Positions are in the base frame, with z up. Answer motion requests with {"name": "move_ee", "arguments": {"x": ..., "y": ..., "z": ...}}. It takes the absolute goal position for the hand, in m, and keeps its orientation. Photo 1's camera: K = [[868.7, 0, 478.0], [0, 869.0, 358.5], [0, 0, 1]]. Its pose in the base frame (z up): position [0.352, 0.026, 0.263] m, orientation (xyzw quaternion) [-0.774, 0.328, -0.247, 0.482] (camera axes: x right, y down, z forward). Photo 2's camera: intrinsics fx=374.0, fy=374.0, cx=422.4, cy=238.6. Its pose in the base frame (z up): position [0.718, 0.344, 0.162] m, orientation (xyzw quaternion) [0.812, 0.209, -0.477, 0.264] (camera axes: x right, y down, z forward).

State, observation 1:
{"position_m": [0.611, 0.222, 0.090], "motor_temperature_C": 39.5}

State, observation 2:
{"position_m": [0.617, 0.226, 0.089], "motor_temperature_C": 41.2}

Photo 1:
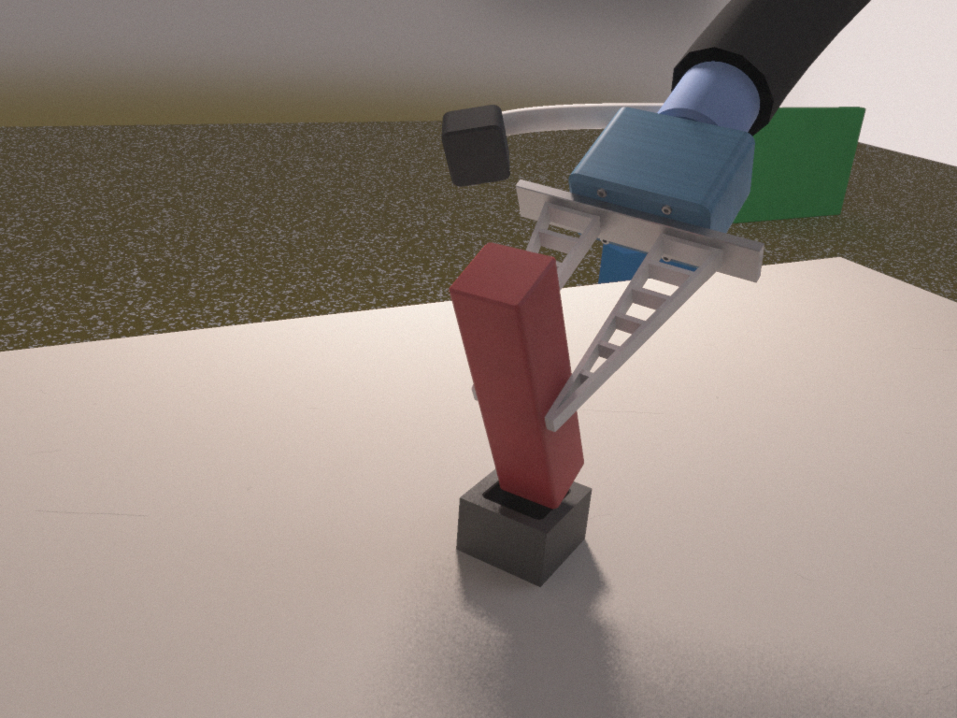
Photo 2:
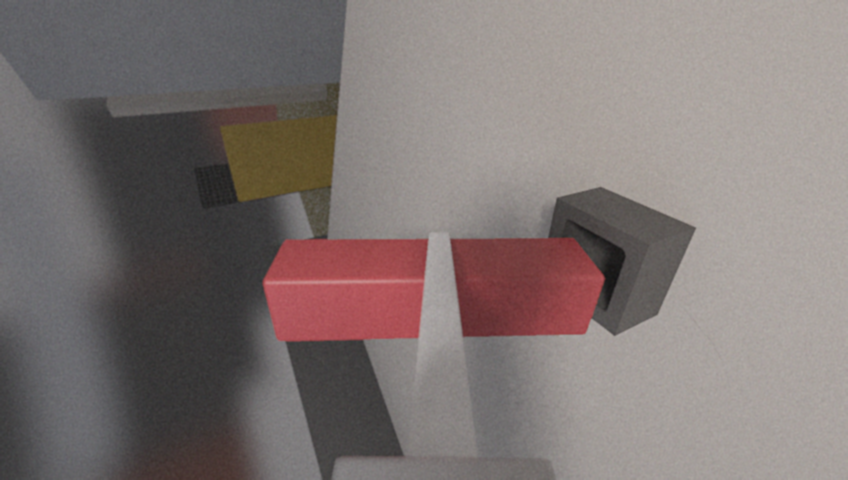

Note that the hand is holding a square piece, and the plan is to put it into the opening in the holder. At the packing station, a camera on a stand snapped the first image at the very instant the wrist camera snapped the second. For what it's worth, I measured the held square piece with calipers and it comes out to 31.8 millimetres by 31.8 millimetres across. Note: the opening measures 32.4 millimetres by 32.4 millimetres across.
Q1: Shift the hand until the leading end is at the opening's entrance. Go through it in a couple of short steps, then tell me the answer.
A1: Now at [0.617, 0.226, 0.089]
Move by [-0.007, 0.003, -0.008]
x: 0.617 - 0.007 = 0.610
y: 0.226 + 0.003 = 0.229
z: 0.089 - 0.008 = 0.081
=> {"name": "move_ee", "arguments": {"x": 0.610, "y": 0.229, "z": 0.081}}
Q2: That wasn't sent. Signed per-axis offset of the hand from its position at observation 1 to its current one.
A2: [0.006, 0.004, -0.001]
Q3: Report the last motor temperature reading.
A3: 41.2 C
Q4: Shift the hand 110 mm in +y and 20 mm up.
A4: {"name": "move_ee", "arguments": {"x": 0.617, "y": 0.336, "z": 0.109}}
